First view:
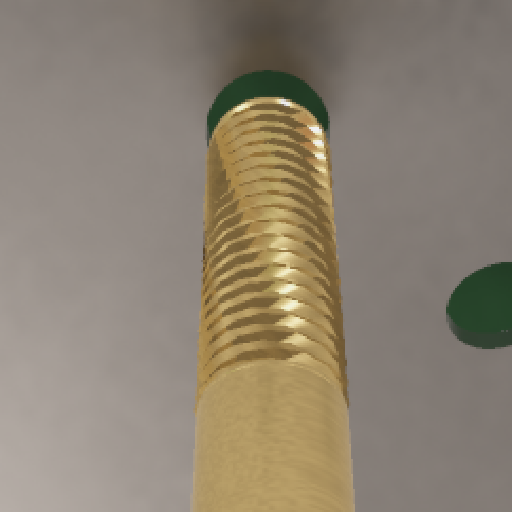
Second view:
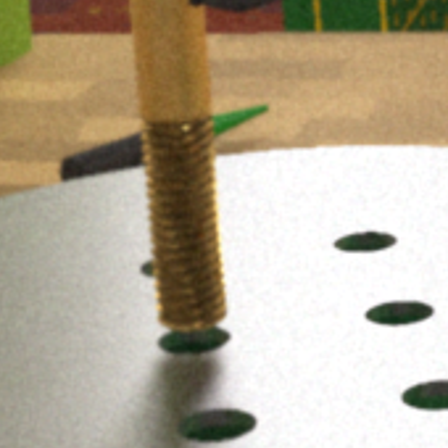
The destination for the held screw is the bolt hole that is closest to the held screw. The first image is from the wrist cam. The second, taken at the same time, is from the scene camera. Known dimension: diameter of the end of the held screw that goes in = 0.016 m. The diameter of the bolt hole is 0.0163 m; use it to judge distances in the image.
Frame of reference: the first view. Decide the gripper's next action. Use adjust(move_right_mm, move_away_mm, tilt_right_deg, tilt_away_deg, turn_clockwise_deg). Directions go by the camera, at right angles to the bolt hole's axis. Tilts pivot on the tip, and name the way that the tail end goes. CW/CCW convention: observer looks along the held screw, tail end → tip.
adjust(-0.1, 0.0, 0, 0, 0)
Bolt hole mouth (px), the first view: (268, 133)
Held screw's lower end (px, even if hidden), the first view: (268, 154)
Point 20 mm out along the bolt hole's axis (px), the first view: (269, 226)
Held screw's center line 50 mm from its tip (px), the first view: (272, 439)
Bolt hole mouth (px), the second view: (194, 339)
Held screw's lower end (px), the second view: (193, 318)
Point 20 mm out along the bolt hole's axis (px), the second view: (187, 252)
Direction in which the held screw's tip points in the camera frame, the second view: [0.06, 0.98, 0.20]
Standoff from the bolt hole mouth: 5.0 mm
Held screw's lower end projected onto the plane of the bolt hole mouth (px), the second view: (194, 339)
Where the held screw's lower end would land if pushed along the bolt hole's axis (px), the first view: (268, 133)
